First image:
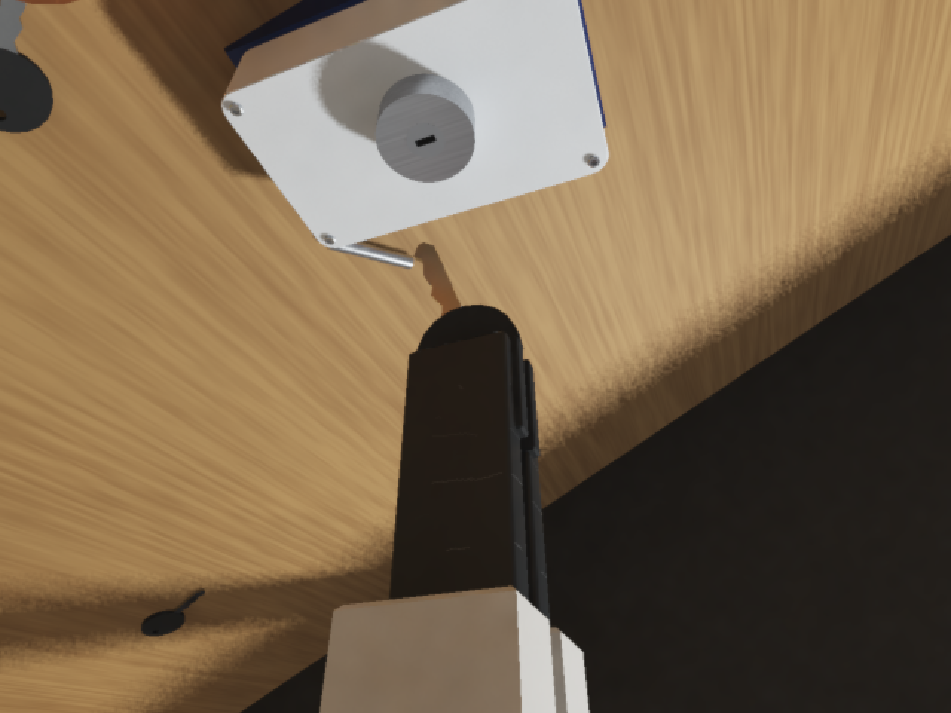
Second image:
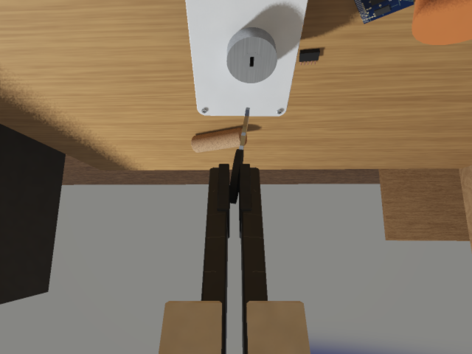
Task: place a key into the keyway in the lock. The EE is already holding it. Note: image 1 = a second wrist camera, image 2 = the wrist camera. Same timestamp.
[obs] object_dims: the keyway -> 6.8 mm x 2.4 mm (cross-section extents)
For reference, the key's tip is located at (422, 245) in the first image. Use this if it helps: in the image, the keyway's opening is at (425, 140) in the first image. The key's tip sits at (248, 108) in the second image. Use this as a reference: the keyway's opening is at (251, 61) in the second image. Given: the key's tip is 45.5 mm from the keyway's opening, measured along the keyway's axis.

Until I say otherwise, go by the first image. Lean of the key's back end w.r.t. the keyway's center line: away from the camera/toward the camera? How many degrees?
0°
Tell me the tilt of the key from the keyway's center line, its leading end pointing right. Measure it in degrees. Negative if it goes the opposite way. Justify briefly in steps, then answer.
Leading end at (422, 245)
30 mm back along its center line: (456, 326)
If it were straight, that would be at (415, 328)
The difference has a component of 40.3 px right
At about 4.01 px/mm, that's 40.3 / 4.01 = 10.0 mm
Its back end leans asin(10.0 / 30) = 19° that way, so its leading end points left
Answer: -19
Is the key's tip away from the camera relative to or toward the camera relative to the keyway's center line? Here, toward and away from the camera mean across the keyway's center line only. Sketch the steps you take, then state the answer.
The first image: leading end at (422, 245), keyway at (425, 140)
The second image: leading end at (248, 108), keyway at (251, 61)
Let g be the gap along the axis, d the offset away from the first image's camera, and s the offset to the right in the first image
s ≈ 1.4 mm
In the first image it looks 27.5 mm out along the axis: 0.54 g + 0.84 d - 0.01 s = 27.5
In the second image it looks 23.1 mm out along the axis: 0.52 g - 0.48 d + 0.71 s = 23.1
Solving: g = 45.7 mm, d = 3.4 mm
Answer: Away
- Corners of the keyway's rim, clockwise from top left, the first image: (414, 140), (433, 134), (436, 140), (417, 147)
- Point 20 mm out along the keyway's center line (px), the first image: (422, 179)
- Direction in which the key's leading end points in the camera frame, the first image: [-0.33, -0.78, 0.54]
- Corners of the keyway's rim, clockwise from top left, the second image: (250, 56), (254, 56), (253, 66), (249, 66)
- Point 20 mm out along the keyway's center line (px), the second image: (253, 80)
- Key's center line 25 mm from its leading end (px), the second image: (241, 150)
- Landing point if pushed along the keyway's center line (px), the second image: (246, 61)
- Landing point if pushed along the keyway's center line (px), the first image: (429, 150)
